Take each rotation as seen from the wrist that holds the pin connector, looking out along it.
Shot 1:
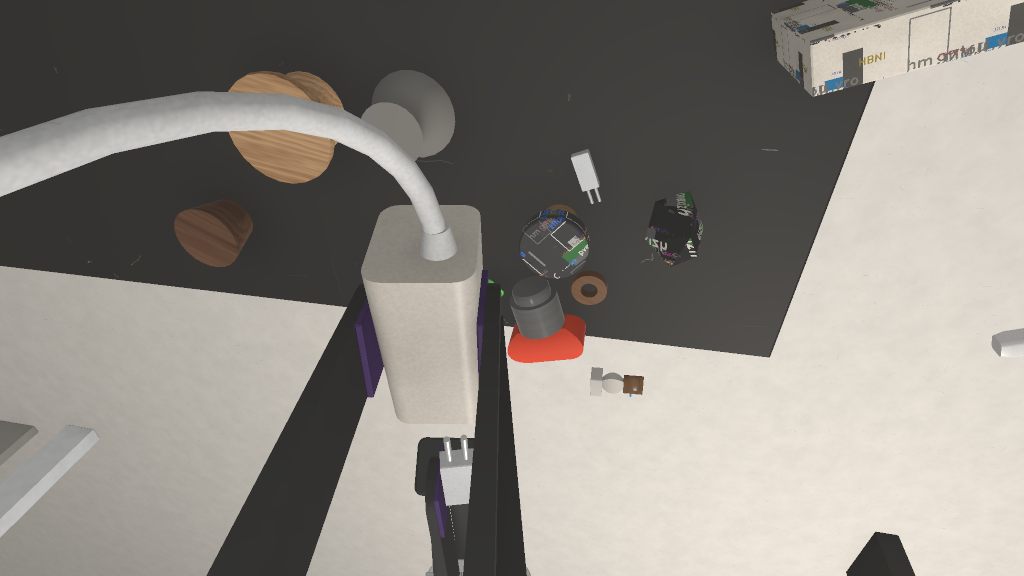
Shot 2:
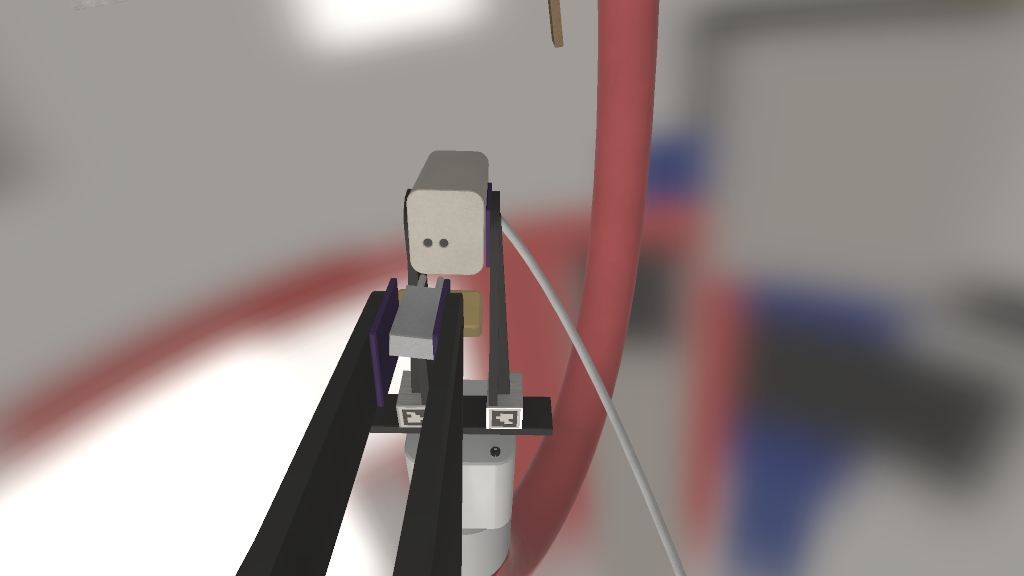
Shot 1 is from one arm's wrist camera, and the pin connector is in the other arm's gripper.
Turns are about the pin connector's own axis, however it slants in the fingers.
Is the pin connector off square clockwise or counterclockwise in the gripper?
Clockwise
